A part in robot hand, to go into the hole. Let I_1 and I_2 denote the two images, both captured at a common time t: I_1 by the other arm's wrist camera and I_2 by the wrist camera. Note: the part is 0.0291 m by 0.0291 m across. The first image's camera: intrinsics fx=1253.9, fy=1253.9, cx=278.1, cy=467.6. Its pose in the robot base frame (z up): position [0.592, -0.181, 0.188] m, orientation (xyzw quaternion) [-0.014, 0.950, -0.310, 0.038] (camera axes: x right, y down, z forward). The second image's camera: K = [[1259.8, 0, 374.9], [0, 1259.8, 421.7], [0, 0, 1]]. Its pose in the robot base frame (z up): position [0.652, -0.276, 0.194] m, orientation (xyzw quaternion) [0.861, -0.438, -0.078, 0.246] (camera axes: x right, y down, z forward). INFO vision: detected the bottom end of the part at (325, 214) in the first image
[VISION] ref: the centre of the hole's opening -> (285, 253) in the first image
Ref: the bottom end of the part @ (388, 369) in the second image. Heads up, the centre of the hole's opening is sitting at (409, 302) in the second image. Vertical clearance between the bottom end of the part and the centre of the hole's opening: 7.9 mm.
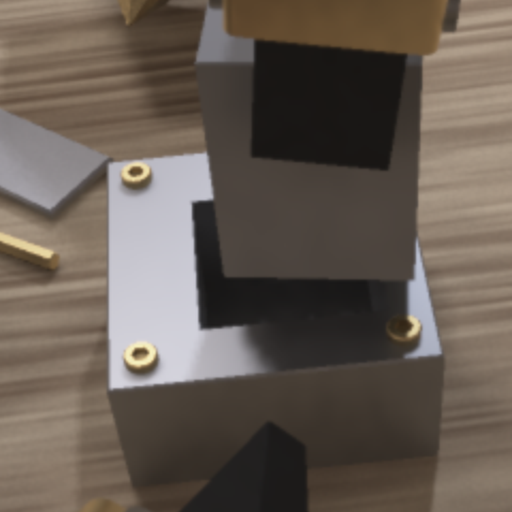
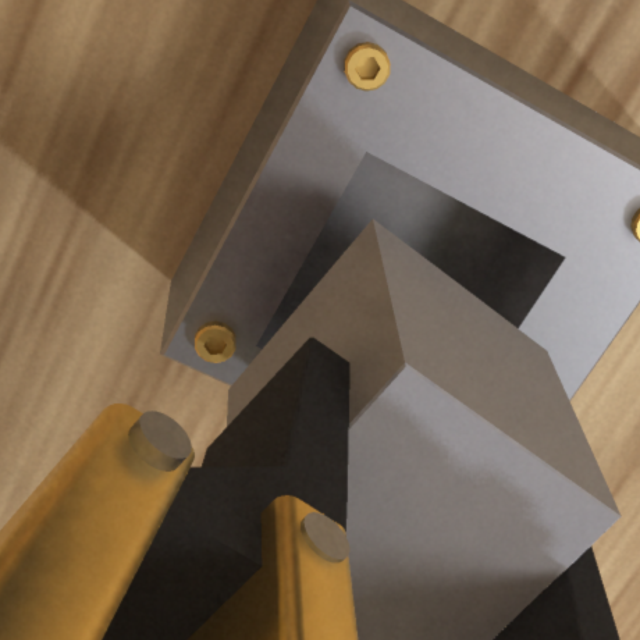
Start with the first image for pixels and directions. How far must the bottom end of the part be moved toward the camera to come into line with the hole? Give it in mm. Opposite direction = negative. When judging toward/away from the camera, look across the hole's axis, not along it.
0.1

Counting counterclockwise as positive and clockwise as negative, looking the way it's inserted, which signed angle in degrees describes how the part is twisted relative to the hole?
-10.0°

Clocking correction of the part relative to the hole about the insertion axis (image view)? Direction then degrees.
CCW 10.0 deg
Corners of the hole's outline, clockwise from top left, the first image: (191, 201), (365, 183), (389, 310), (199, 330)
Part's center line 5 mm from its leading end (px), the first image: (324, 189)
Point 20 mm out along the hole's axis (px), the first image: (278, 157)
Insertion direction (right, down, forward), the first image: [0.06, 0.59, 0.81]
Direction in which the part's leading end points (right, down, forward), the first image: [0.06, 0.59, 0.81]
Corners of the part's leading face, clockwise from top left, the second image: (372, 217), (546, 349), (401, 502), (228, 388)
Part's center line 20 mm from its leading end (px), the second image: (403, 448)
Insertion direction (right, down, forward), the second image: [-0.08, -0.49, 0.87]
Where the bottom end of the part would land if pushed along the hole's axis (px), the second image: (382, 342)
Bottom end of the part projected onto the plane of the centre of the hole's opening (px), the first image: (326, 250)

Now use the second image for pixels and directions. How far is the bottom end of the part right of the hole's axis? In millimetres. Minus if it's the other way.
-4.6
